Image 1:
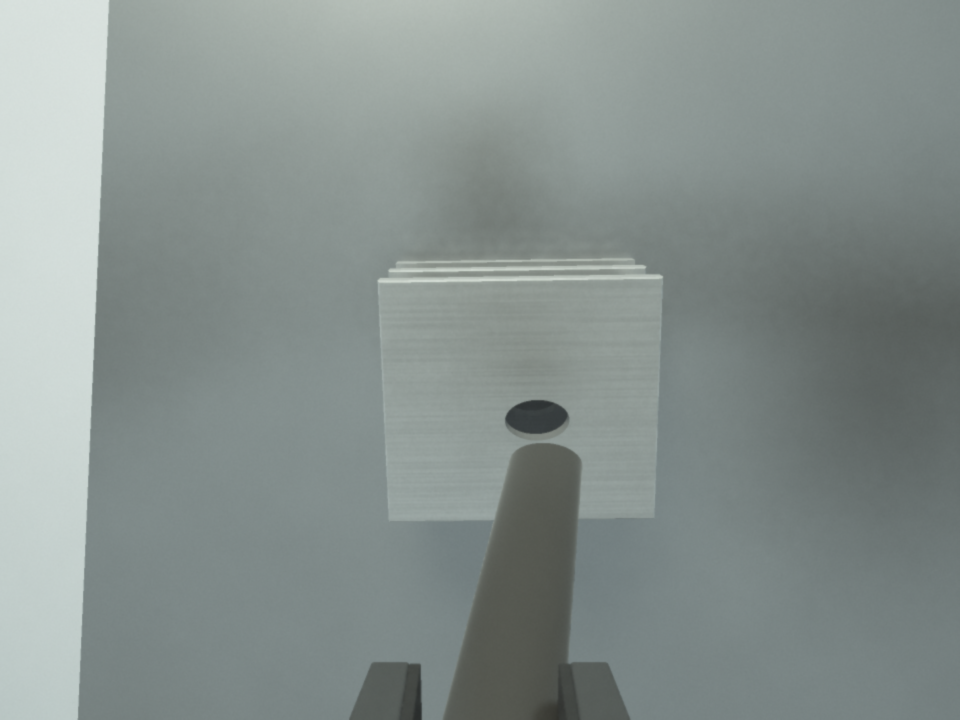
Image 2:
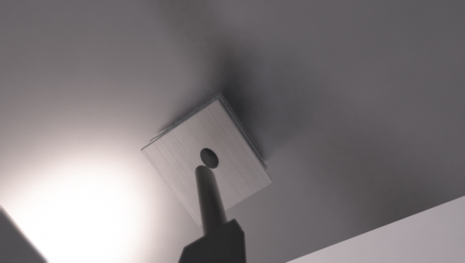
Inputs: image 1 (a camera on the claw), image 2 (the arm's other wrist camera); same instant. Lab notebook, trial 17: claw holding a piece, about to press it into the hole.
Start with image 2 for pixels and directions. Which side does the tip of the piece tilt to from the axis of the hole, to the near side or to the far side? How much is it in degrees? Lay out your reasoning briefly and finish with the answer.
Tip at [205, 176]
30 mm back along its center line: [211, 205]
If it were straight, that would be at [199, 202]
The difference has a component of 0.8 px to the far side
At about 2.11 px/mm, that's 0.8 / 2.11 = 0.4 mm
Its back end leans asin(0.4 / 30) = 1° that way, so its tip points to the near side
=> near side, 1 degree

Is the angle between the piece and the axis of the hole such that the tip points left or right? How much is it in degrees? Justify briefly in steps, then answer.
Tip at [205, 176]
30 mm back along its center line: [211, 205]
If it were straight, that would be at [199, 202]
The difference has a component of 12.5 px right
At about 2.3 px/mm, that's 12.5 / 2.3 = 5.4 mm
Its back end leans asin(5.4 / 30) = 10° that way, so its tip points left
=> left, 10 degrees
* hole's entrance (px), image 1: [537, 420]
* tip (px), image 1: [545, 464]
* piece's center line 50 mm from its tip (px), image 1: [518, 626]
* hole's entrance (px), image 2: [209, 158]
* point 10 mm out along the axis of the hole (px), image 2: [208, 163]
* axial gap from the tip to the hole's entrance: 29.4 mm
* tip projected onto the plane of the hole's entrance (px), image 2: [209, 158]
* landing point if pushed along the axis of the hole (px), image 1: [537, 420]
